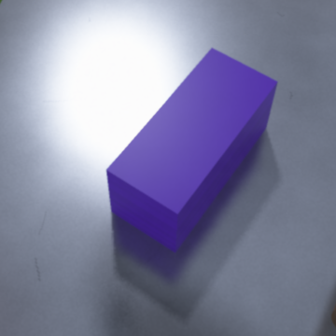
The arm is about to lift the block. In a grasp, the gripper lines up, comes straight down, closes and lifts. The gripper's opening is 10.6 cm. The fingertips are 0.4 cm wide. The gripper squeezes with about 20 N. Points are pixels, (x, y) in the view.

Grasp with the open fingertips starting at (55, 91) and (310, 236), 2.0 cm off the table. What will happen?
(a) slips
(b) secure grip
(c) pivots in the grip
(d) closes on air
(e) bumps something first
b
